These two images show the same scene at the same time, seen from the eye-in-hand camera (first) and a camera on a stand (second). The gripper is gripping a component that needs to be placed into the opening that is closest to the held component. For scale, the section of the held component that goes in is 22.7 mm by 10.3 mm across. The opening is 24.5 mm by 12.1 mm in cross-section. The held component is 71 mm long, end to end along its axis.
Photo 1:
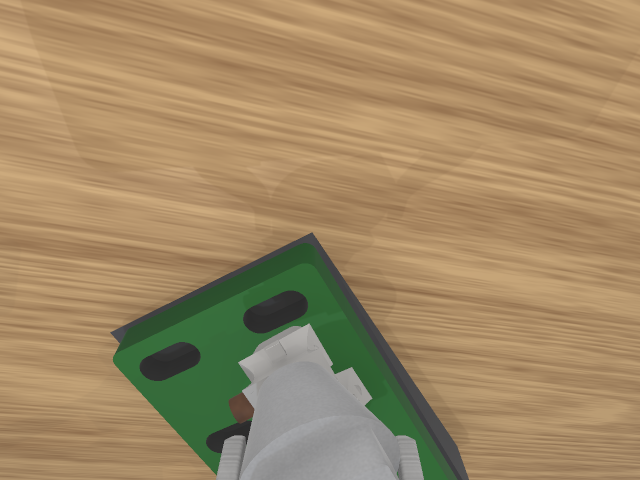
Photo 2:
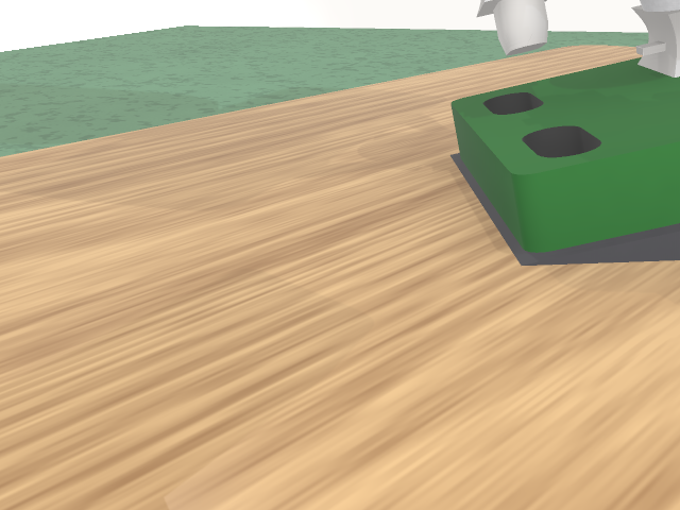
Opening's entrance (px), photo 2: [512, 103]
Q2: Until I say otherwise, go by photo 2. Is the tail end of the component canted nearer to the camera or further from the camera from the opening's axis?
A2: Further
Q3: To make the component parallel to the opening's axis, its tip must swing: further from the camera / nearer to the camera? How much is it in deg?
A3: Further, 12.6°
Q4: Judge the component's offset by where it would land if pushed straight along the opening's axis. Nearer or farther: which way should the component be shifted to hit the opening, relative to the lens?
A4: Nearer
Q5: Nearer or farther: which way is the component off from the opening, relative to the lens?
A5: Farther
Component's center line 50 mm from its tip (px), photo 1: [311, 451]
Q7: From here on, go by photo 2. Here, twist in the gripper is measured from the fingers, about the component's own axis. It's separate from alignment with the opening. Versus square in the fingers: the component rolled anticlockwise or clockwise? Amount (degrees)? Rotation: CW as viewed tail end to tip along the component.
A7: Anticlockwise, 25.8°
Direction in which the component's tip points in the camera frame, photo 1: [-0.22, -0.34, 0.91]
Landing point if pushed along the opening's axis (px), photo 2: [533, 98]
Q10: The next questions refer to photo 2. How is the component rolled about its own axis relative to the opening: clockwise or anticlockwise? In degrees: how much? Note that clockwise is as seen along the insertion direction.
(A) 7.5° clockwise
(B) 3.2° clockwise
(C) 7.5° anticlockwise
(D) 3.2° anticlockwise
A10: B
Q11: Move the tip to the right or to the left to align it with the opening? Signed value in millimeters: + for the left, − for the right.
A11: 5.2
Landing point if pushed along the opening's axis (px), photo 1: [282, 323]
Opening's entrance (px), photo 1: [275, 312]
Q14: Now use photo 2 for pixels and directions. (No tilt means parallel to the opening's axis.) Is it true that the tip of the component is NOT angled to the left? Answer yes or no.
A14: yes
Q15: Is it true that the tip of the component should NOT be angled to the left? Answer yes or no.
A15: no
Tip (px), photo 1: [281, 344]
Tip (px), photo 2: [526, 49]
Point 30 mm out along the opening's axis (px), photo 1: [269, 369]
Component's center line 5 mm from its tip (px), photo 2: [522, 28]
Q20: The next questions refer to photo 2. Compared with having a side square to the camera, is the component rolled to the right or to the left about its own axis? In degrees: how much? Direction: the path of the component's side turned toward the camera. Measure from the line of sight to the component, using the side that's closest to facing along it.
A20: Right, 8.2°
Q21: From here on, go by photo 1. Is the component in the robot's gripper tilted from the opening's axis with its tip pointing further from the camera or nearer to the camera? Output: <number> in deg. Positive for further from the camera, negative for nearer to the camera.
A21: 7.0
